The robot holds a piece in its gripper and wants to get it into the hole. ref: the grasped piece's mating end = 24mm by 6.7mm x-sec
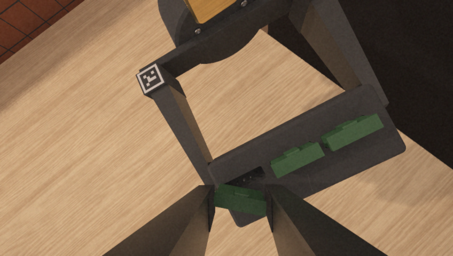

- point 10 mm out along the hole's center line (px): (243, 187)
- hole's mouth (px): (244, 181)
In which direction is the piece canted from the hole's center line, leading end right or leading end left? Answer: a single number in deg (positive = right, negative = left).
-2.2
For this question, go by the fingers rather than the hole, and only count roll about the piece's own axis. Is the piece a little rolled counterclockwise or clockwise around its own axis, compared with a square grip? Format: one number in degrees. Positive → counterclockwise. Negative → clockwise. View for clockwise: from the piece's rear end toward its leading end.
-11.5
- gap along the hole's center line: 0.6 mm
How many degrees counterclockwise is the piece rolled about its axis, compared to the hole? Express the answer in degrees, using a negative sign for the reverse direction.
-37.8
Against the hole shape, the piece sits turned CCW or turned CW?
CW
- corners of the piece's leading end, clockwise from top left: (219, 182), (262, 191), (259, 203), (217, 194)
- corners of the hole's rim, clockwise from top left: (221, 185), (260, 165), (267, 177), (227, 196)
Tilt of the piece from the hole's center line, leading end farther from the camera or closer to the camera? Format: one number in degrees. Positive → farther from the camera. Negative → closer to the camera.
1.1
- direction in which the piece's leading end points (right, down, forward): [0.06, -0.01, 1.00]
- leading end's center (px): (239, 192)
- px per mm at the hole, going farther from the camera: 1.8
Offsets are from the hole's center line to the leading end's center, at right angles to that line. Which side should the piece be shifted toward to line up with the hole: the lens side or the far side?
the lens side
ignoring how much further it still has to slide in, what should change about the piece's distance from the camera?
make it closer
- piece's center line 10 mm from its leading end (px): (239, 200)
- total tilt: 2.4°
